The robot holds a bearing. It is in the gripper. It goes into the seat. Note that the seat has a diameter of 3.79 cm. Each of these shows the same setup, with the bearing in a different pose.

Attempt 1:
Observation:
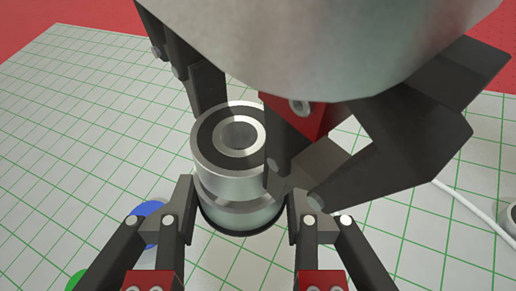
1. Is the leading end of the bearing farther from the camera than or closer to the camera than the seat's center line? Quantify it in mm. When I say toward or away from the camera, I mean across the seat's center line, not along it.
0.0 mm
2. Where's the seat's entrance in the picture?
(241, 169)
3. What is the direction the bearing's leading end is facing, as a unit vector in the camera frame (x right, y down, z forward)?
[-0.02, 0.61, 0.79]

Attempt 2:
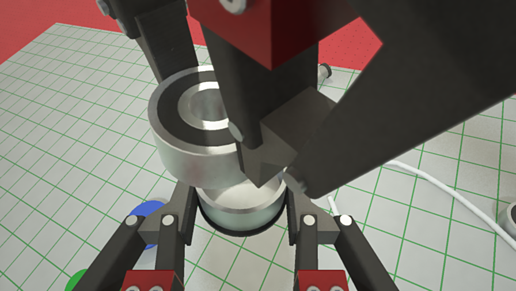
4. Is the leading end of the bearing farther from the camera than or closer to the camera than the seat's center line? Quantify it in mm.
6.0 mm closer
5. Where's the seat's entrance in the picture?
(241, 169)
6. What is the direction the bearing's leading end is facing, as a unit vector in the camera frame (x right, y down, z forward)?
[-0.09, 0.61, 0.79]

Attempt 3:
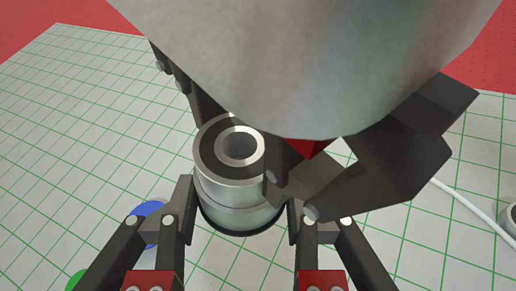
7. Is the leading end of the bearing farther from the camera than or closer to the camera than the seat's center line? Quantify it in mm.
0.0 mm
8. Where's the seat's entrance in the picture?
(241, 169)
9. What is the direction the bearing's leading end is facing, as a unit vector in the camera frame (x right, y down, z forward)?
[-0.02, 0.61, 0.79]

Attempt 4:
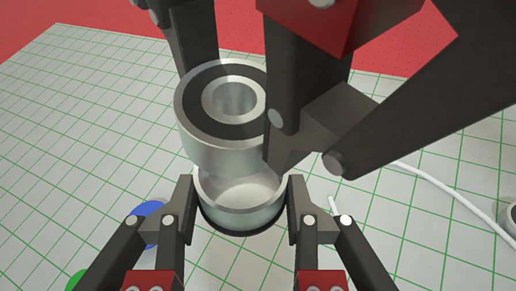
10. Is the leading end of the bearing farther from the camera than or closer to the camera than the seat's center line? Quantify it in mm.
1.4 mm closer
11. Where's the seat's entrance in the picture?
(241, 169)
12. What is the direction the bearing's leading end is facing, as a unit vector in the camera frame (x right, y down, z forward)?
[-0.09, 0.55, 0.83]

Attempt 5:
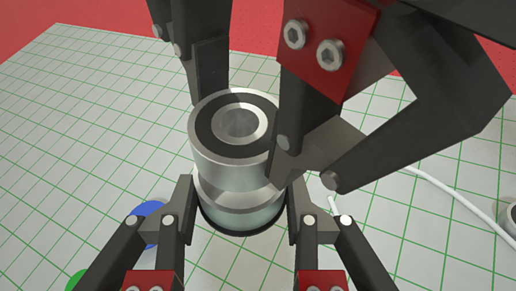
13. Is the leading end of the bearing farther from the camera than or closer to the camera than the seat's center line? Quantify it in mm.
0.0 mm
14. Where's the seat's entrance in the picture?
(241, 169)
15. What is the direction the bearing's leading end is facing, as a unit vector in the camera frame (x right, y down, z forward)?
[-0.02, 0.61, 0.79]

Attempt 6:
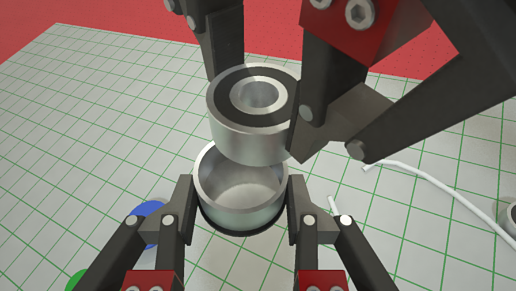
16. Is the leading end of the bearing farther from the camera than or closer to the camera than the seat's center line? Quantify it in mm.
6.0 mm farther
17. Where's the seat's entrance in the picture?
(241, 169)
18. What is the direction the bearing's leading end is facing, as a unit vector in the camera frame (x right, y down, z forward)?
[0.00, 0.62, 0.78]
